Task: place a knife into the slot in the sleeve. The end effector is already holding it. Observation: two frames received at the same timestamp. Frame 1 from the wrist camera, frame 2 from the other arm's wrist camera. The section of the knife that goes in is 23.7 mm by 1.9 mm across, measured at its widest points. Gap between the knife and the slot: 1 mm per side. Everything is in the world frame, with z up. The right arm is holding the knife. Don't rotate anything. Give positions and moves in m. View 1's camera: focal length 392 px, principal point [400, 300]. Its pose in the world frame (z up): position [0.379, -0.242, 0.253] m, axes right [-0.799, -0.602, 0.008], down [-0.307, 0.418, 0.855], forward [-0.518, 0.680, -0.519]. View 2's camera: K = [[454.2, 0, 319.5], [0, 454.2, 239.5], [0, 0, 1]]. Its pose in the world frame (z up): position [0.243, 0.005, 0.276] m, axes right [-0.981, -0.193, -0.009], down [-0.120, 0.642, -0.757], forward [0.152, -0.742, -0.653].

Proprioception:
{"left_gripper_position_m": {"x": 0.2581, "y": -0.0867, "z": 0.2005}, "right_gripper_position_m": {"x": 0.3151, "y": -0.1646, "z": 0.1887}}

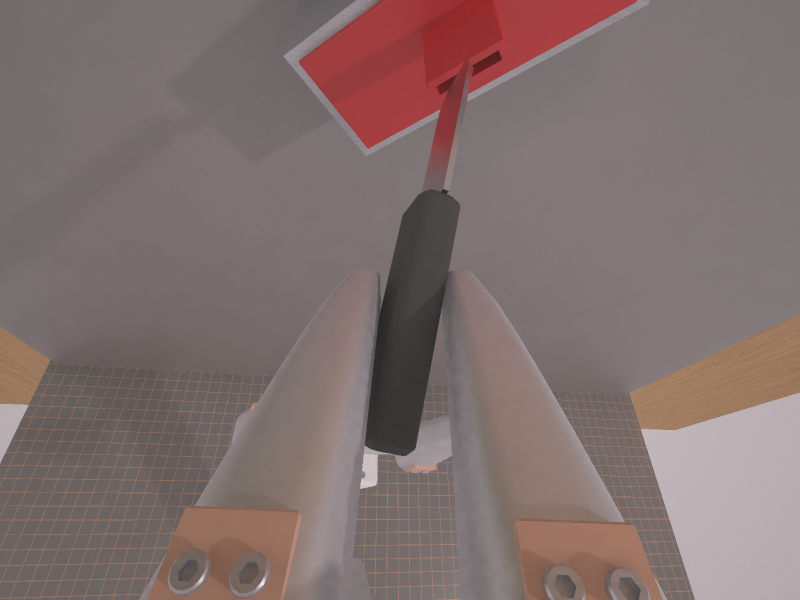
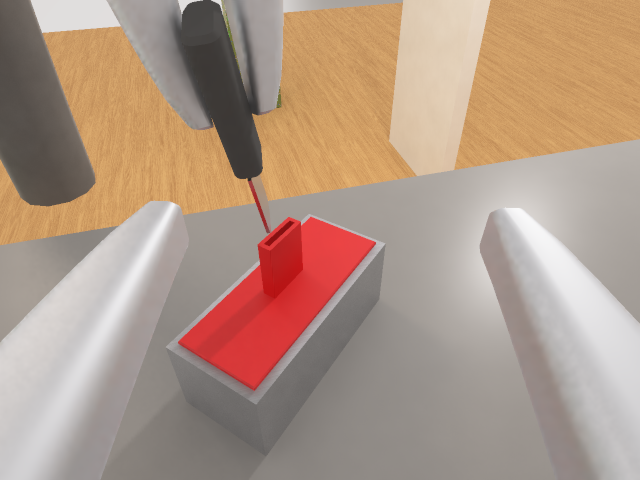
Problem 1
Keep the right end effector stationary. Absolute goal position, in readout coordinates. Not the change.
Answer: {"x": 0.3151, "y": -0.1646, "z": 0.1887}
